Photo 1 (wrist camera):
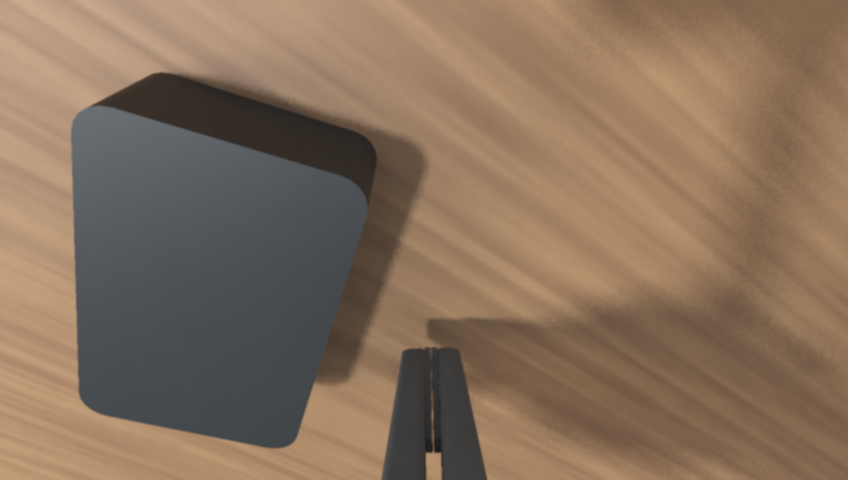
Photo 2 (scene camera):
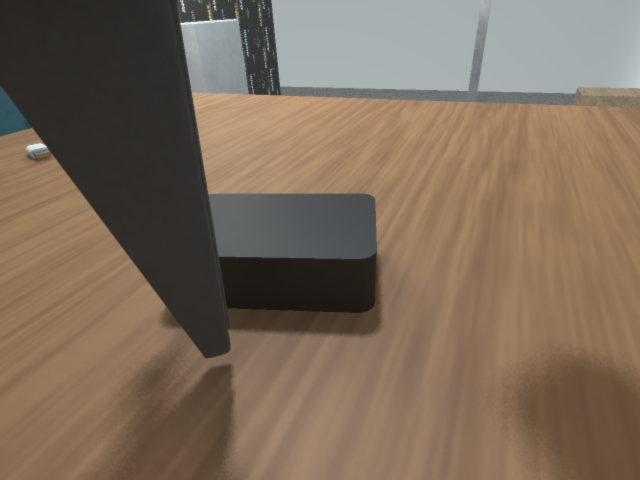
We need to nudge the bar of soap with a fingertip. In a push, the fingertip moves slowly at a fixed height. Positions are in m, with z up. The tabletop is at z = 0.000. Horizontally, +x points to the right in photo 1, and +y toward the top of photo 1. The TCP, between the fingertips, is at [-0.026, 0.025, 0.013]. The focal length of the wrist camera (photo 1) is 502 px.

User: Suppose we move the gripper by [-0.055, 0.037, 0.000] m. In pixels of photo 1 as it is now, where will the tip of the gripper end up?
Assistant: [209, 244]

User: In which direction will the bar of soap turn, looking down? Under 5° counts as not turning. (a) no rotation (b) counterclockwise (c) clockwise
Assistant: b
